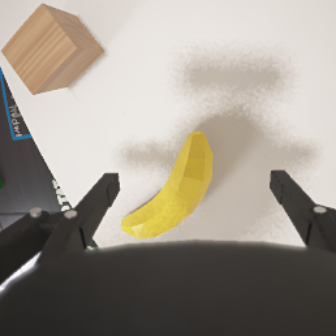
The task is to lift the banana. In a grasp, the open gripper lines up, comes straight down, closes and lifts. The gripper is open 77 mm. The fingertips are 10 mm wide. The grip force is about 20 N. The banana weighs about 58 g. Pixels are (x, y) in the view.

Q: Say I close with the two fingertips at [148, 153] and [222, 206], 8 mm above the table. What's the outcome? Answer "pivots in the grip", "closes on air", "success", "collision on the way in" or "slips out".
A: success
